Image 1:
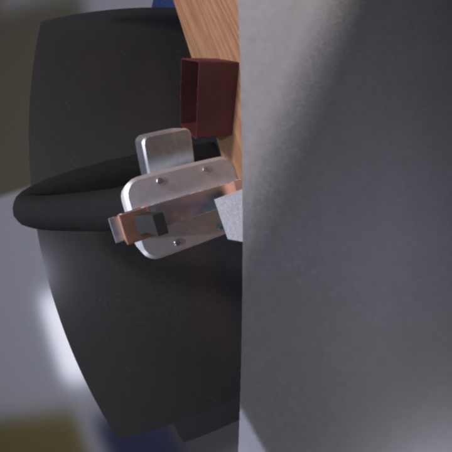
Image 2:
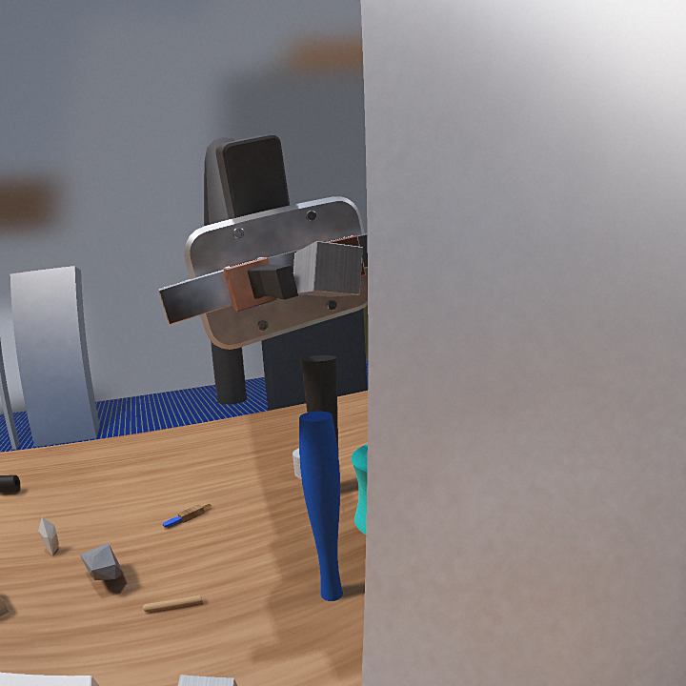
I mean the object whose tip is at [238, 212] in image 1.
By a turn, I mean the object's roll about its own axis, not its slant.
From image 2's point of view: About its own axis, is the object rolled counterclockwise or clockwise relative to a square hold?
clockwise
